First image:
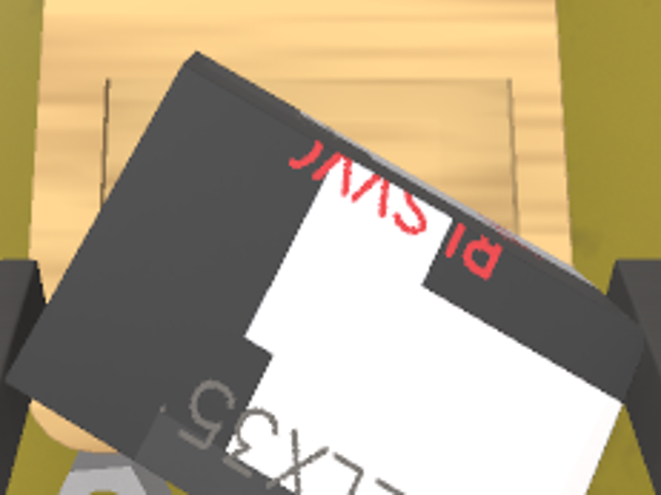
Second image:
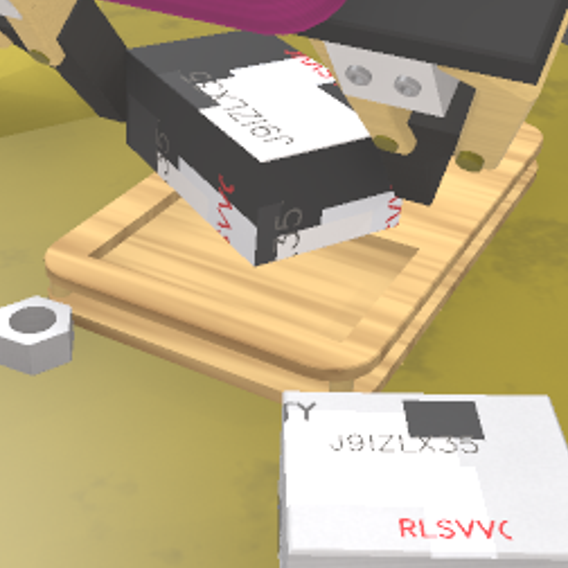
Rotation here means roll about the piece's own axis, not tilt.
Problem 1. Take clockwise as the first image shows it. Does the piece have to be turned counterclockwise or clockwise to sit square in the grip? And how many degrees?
counterclockwise, 29 degrees
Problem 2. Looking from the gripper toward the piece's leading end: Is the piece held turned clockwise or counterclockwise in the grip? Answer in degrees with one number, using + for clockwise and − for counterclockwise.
29
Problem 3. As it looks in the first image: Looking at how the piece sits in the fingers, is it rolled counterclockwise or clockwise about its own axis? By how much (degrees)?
clockwise, 29 degrees
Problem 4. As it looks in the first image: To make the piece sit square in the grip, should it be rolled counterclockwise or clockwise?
counterclockwise
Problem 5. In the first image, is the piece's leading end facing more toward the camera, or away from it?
away
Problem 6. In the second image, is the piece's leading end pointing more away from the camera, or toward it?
away
